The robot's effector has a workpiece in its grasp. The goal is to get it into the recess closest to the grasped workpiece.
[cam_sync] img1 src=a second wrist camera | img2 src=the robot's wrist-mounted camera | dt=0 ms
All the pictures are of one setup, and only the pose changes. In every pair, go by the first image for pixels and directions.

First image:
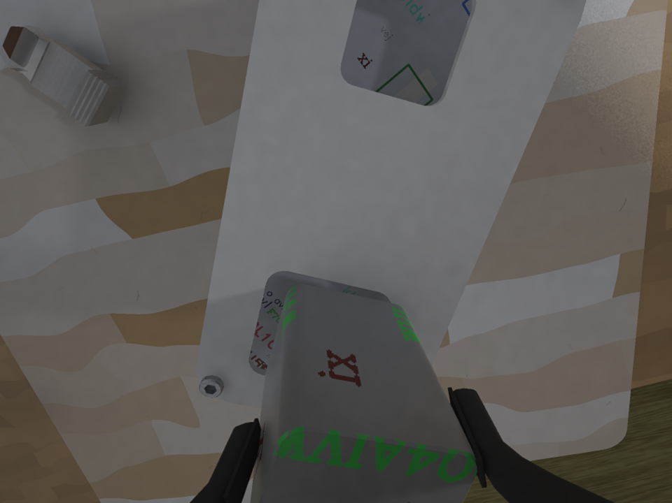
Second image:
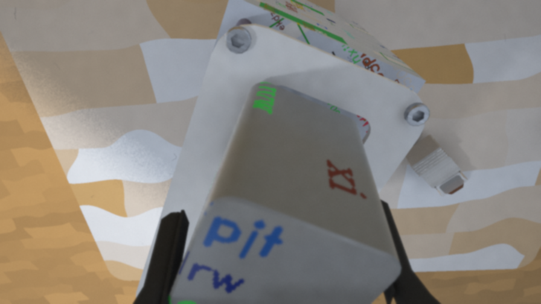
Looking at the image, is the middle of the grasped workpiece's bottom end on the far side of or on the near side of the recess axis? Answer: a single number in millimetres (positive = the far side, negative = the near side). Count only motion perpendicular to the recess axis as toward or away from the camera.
+2

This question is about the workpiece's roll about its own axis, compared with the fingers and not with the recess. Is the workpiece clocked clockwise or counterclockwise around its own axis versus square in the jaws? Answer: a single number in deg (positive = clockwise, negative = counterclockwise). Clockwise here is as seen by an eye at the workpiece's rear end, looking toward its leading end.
+28

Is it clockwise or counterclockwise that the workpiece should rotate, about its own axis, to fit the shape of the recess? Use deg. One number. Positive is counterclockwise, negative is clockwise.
+1

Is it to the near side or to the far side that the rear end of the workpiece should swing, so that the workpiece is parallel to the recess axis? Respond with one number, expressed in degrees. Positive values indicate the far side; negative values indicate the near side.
+2

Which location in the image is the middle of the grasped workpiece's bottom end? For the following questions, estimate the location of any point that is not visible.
(334, 346)

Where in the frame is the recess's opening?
(318, 335)

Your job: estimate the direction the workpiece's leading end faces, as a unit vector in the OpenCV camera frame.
[-0.08, -0.36, 0.93]

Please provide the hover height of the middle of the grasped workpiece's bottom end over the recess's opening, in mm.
3 mm

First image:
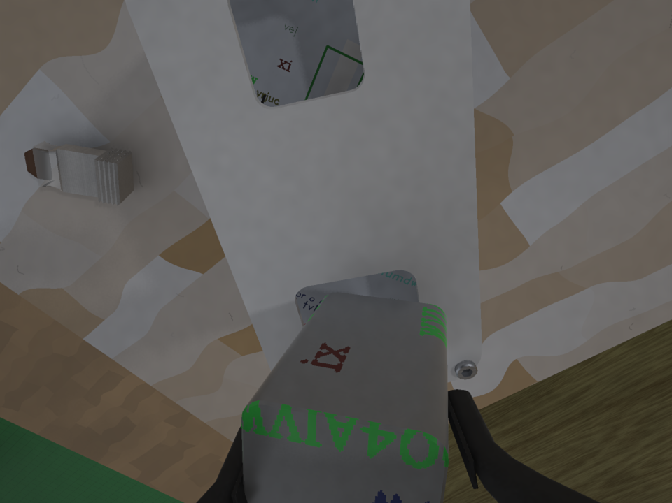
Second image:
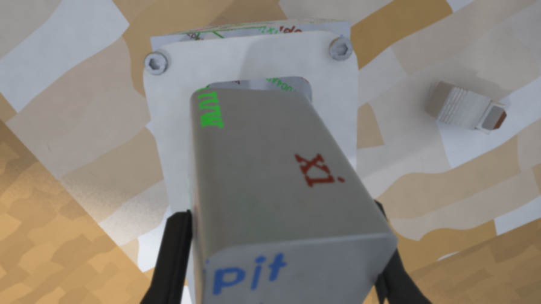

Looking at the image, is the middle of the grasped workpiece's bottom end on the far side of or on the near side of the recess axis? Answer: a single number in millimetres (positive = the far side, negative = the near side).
+2

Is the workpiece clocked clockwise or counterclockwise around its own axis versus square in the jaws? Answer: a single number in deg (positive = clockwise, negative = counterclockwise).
+14

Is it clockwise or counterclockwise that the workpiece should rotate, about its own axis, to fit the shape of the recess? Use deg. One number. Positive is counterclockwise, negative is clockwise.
+12

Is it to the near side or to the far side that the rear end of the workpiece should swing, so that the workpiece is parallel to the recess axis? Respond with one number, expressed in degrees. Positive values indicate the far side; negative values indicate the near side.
+17

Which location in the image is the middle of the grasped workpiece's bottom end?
(379, 353)

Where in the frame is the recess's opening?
(362, 325)

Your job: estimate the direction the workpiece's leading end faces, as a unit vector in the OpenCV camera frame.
[0.25, -0.27, 0.93]

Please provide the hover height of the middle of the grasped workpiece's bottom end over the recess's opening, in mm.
11 mm

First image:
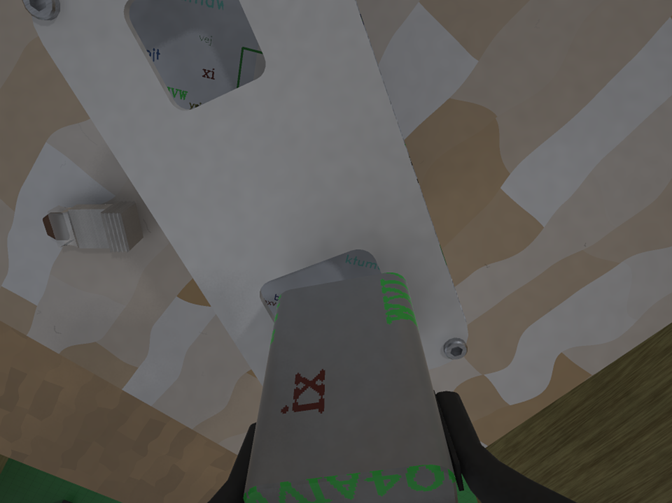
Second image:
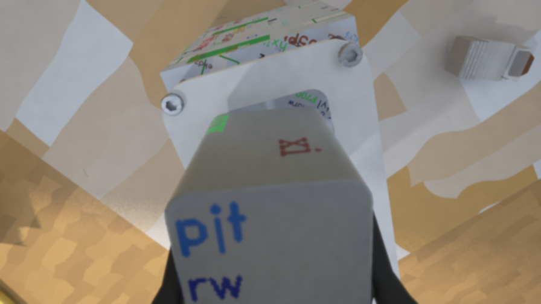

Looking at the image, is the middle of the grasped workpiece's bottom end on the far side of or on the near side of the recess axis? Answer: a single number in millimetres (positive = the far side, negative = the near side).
-1

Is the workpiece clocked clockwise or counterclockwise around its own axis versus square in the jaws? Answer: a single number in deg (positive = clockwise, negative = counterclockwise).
0

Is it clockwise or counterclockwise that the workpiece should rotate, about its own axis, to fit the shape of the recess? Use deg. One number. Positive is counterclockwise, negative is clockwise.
+11

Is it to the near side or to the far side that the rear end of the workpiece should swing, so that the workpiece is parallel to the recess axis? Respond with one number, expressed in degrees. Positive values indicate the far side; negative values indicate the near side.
-7

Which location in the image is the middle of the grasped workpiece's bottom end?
(350, 328)

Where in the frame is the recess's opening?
(334, 315)

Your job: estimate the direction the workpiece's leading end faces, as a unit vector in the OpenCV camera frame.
[0.00, -0.53, 0.85]

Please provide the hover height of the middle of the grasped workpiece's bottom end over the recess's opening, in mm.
8 mm

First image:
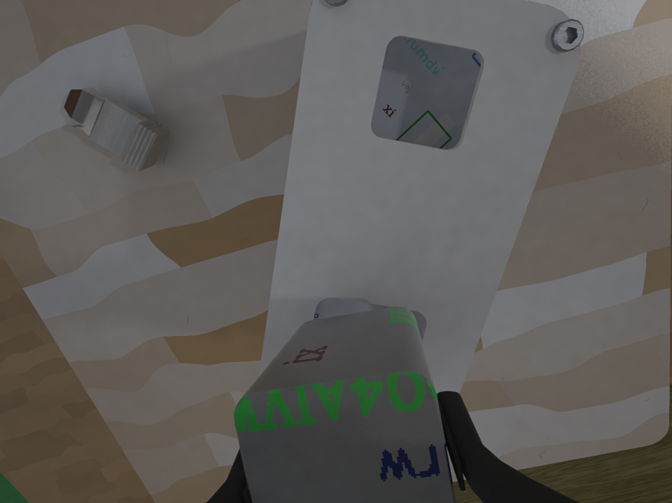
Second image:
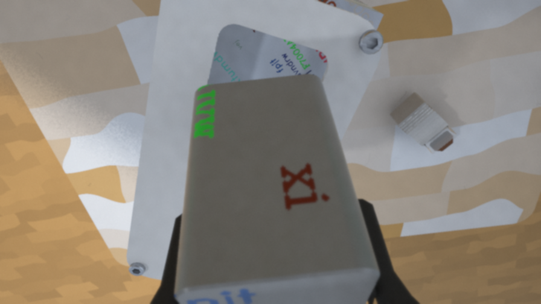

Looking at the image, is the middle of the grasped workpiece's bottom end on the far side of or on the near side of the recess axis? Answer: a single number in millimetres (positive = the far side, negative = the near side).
-4

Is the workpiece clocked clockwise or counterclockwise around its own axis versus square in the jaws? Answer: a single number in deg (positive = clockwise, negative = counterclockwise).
0

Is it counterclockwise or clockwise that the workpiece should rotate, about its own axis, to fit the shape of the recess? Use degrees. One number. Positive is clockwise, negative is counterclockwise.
+22

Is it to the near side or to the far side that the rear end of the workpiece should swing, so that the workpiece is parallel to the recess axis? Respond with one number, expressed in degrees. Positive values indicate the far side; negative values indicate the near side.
+18

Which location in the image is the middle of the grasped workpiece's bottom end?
(363, 371)

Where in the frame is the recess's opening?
(363, 351)

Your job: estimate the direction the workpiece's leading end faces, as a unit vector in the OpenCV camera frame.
[0.13, -0.08, 0.99]

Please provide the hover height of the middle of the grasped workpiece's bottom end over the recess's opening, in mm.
16 mm

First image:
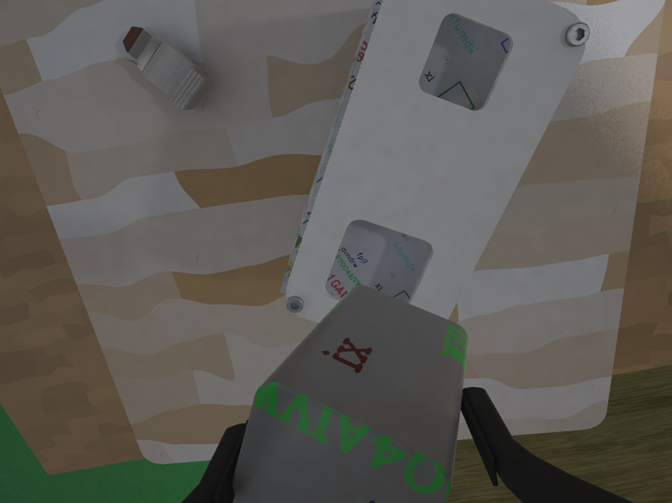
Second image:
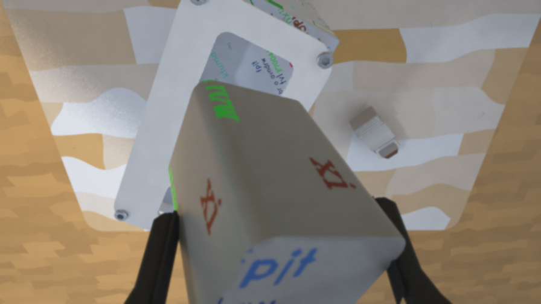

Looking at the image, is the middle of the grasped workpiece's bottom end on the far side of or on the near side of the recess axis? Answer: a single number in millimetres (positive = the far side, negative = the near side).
+2

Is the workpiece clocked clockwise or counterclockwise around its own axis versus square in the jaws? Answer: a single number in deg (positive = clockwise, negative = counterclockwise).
+29

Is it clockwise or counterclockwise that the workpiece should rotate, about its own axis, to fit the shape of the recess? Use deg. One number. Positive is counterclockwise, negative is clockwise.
-4

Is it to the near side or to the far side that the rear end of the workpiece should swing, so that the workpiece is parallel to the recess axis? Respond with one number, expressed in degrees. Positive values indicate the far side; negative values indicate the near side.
+10

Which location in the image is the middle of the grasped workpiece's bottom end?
(390, 355)

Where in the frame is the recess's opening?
(378, 270)

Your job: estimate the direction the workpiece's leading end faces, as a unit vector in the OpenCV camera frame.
[0.34, -0.25, 0.91]

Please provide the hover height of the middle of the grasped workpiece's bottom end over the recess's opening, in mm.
52 mm
